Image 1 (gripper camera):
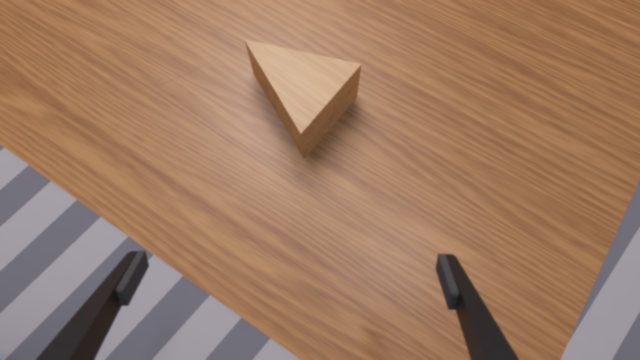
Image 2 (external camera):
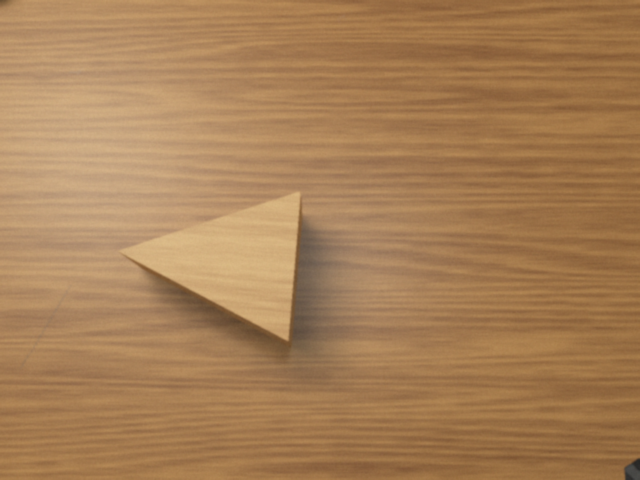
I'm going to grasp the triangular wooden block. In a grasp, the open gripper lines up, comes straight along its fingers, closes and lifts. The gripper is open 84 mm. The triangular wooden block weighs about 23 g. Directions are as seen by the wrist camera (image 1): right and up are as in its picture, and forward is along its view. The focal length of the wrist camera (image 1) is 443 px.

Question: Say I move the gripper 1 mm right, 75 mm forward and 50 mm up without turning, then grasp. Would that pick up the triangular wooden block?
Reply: No

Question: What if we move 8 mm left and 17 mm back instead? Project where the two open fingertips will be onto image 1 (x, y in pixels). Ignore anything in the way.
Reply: (92, 269) and (423, 272)

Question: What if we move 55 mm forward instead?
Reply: (199, 234) and (401, 236)

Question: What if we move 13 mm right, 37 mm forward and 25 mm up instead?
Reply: (222, 174) and (445, 175)
